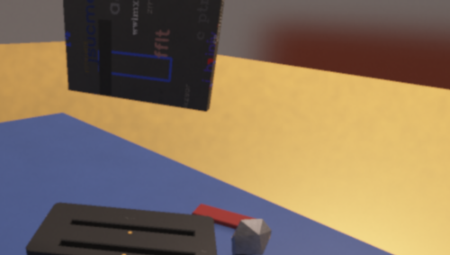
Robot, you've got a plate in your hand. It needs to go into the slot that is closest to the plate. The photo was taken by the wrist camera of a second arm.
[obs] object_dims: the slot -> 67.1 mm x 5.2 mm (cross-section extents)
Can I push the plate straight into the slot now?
No. Tilt the plate's back end 2° farther from the camera, pivoting on its bottom. Turn it 17° counterclockwise, as seen from its back end. Shift the plate 1 mm right and 3 mm farther from the camera. Then slide it straight in.
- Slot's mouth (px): [131, 227]
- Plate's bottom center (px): [134, 99]
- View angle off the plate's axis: 75°
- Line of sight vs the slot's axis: 59°
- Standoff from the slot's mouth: 68 mm
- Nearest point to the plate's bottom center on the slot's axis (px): [136, 97]
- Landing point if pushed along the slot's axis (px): [130, 230]
